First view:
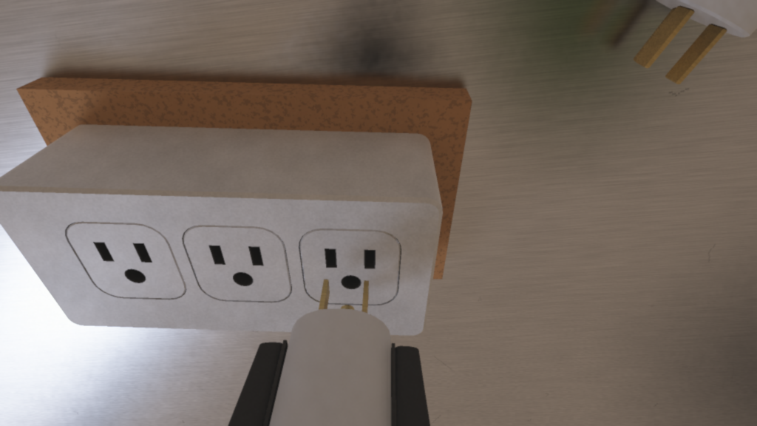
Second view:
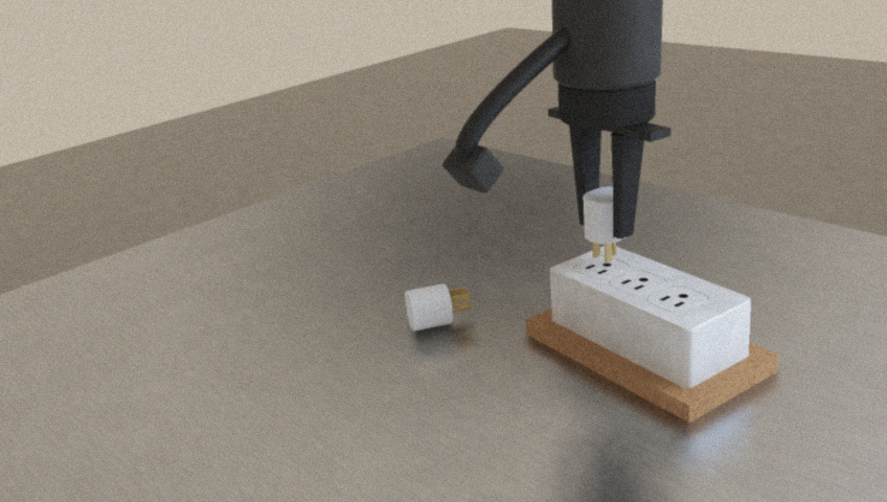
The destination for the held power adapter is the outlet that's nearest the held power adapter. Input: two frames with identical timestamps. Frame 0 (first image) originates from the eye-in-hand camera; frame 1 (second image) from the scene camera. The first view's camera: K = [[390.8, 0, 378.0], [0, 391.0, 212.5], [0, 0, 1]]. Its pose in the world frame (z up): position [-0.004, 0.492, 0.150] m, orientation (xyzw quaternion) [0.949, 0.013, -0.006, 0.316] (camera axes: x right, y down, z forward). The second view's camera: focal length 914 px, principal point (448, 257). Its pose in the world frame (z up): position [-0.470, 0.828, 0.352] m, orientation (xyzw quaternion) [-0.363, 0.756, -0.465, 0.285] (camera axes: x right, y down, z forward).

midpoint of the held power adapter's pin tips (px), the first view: (347, 296)
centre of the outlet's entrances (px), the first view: (350, 270)
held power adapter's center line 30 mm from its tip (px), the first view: (337, 382)
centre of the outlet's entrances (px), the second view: (601, 267)
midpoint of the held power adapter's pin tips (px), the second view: (607, 257)
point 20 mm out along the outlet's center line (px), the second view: (600, 242)
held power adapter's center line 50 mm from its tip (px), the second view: (606, 194)
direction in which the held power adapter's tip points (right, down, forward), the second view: [0.09, 0.91, 0.41]
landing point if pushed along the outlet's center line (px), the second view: (607, 265)
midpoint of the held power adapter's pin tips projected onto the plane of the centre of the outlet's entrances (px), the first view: (348, 282)
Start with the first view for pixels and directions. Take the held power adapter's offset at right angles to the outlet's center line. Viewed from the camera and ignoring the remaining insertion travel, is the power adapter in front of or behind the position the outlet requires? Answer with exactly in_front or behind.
behind
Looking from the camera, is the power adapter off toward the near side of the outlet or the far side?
Far side
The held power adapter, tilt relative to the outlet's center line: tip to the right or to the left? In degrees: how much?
0.0°
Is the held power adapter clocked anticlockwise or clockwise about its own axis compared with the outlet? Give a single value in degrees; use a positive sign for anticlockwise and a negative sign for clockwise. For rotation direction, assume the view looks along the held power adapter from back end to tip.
0.0
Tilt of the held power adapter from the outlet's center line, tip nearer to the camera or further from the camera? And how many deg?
0.0°
